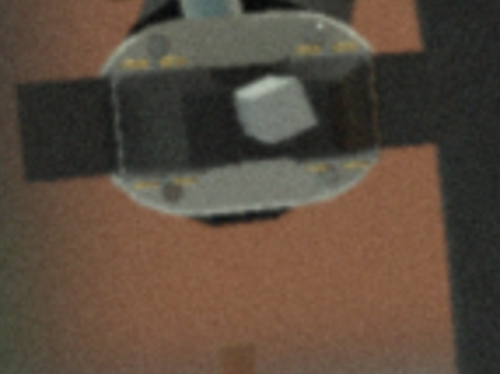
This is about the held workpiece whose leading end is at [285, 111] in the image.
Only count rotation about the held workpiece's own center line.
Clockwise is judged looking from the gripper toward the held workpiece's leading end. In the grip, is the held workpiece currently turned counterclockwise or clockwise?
clockwise

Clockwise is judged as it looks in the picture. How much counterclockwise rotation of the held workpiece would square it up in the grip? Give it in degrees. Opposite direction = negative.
-19

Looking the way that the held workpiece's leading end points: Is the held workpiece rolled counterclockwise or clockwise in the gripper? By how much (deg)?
19° clockwise

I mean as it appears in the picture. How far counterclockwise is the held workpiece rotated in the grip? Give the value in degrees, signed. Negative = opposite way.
19
